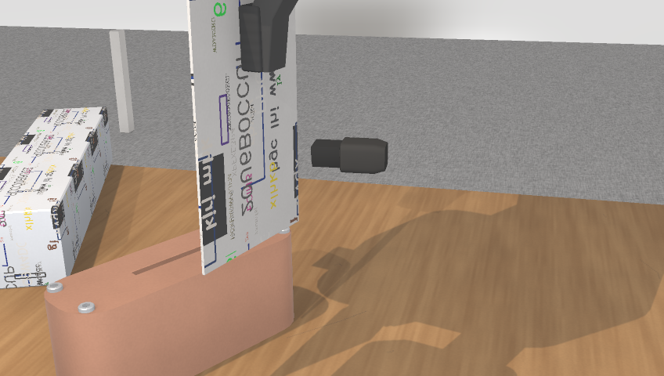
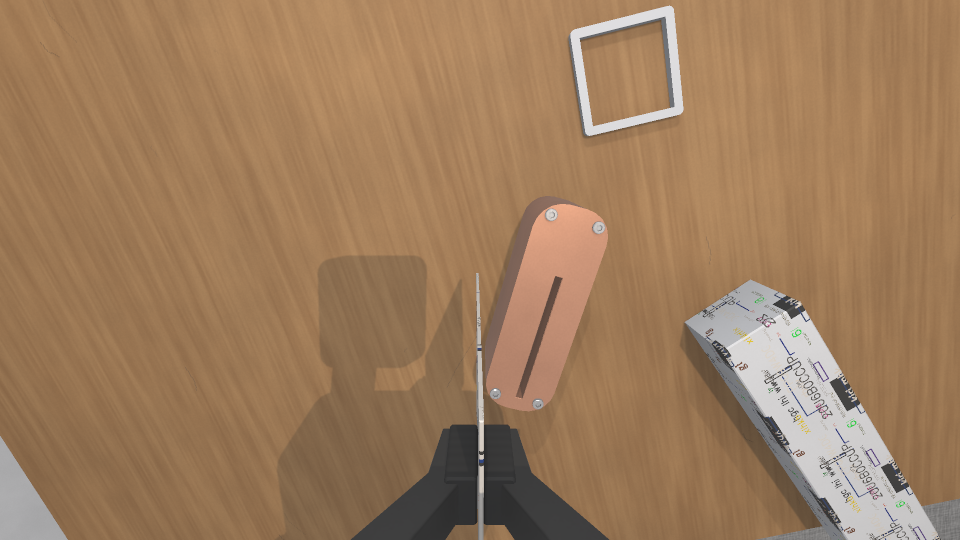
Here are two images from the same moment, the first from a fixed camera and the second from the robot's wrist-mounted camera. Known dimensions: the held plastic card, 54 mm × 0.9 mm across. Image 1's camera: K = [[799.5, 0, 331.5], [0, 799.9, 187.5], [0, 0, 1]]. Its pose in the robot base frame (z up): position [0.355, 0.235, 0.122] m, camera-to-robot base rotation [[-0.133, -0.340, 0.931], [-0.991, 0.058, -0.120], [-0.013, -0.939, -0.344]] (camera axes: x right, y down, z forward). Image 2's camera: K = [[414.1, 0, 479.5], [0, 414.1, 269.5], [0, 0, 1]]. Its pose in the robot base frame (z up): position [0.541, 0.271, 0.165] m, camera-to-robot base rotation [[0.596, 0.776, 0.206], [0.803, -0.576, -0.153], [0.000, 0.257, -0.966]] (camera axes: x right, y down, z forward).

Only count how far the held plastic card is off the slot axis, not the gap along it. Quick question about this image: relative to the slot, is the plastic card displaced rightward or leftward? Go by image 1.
It's displaced rightward.

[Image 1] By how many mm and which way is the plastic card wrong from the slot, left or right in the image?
17.3 mm right

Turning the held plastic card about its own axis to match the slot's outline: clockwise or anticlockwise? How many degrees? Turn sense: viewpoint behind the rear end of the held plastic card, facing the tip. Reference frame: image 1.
15° clockwise

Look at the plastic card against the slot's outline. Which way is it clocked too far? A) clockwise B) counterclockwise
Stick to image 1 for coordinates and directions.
B

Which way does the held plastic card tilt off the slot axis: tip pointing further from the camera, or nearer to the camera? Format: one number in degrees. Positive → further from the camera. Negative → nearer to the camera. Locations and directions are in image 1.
-3

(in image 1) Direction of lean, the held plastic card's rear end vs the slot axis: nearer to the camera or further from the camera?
further

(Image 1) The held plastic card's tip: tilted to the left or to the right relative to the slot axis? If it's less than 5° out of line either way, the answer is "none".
none

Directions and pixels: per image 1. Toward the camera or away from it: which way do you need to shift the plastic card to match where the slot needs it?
Away

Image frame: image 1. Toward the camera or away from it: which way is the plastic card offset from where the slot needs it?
Toward

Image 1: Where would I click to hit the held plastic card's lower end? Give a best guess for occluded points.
(254, 245)

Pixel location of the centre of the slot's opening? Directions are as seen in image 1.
(202, 247)

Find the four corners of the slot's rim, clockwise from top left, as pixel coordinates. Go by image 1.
(131, 272), (260, 222), (266, 225), (136, 274)

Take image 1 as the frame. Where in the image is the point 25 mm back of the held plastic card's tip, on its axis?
(252, 172)

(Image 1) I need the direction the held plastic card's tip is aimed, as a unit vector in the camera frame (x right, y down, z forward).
[0.00, 0.95, 0.30]

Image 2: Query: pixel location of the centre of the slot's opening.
(538, 340)

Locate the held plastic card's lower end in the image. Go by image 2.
(477, 337)

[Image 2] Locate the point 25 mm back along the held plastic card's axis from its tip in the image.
(478, 371)

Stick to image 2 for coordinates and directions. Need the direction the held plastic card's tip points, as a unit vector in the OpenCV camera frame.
[-0.01, -0.30, 0.95]

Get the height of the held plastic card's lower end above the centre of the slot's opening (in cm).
0.74

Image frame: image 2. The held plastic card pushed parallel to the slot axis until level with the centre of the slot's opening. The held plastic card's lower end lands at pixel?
(477, 330)

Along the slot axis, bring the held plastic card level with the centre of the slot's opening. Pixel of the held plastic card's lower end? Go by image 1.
(255, 266)

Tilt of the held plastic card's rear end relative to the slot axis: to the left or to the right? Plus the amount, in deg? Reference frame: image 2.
0°
